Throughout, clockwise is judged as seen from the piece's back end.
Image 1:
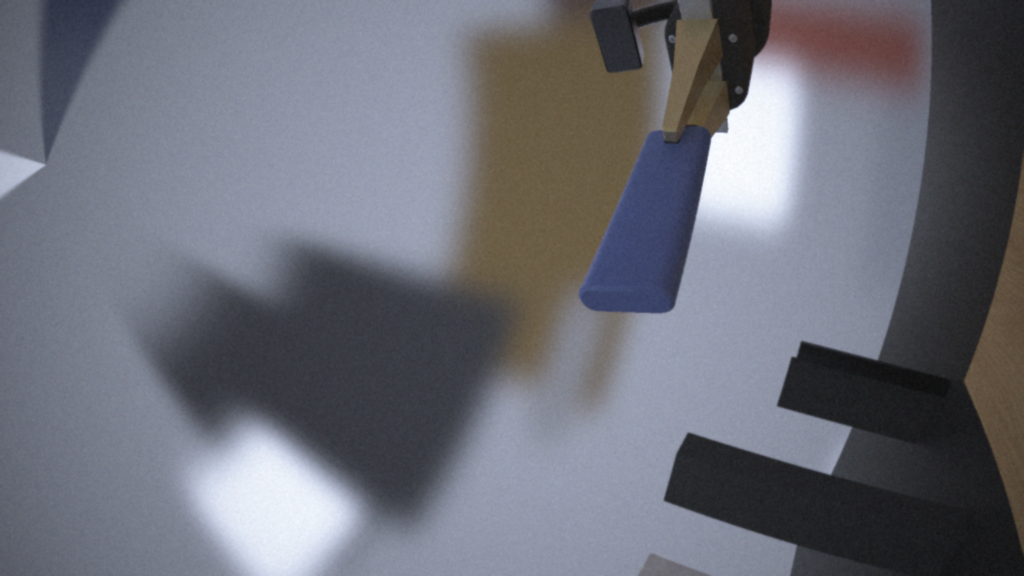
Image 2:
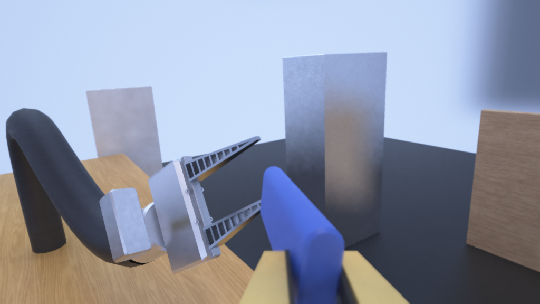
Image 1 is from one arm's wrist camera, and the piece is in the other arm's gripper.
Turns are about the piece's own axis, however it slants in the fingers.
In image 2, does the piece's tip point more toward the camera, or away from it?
away
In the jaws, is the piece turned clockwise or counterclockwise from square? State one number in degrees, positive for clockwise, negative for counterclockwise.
6
